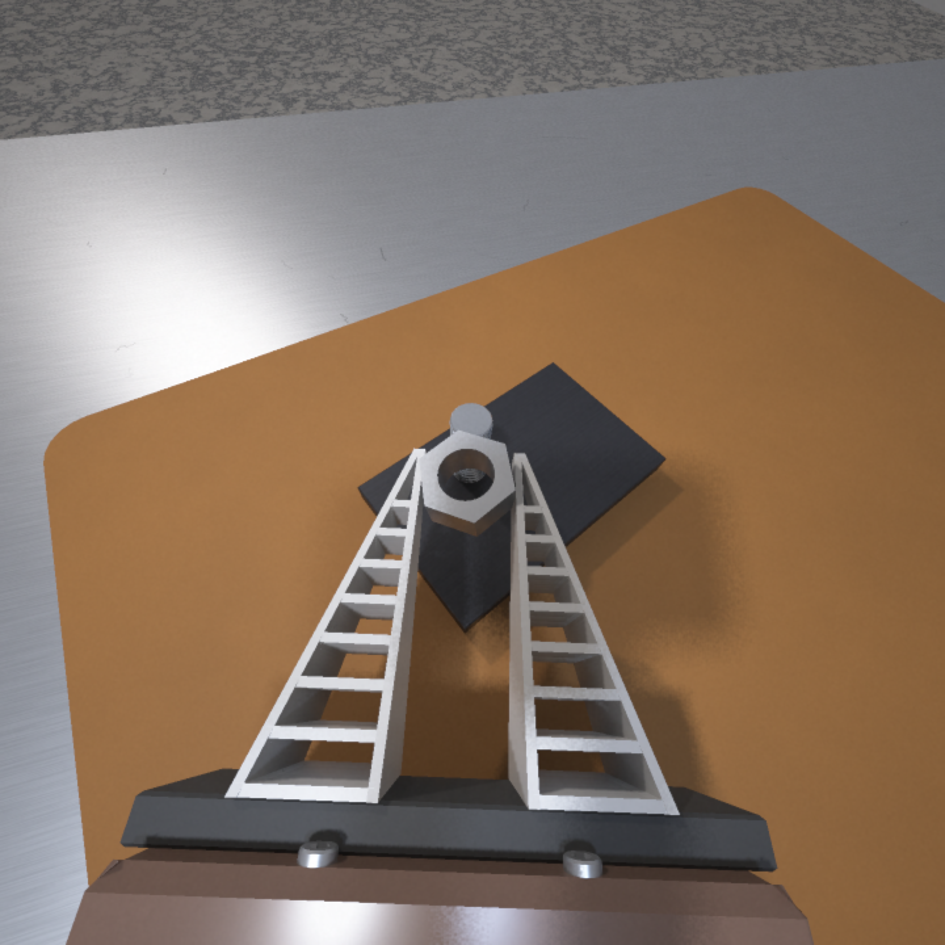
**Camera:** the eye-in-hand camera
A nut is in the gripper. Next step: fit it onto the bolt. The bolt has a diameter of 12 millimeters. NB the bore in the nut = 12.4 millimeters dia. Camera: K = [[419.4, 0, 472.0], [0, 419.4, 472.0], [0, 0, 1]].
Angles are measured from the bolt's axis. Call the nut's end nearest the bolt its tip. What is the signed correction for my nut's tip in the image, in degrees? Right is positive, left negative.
-5.4°
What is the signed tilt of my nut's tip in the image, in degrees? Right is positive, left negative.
5.4°
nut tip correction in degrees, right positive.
-5.4
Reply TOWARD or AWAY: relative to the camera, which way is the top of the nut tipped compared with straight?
TOWARD
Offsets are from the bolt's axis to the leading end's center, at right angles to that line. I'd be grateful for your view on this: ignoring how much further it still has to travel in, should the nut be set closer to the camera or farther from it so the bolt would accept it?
farther
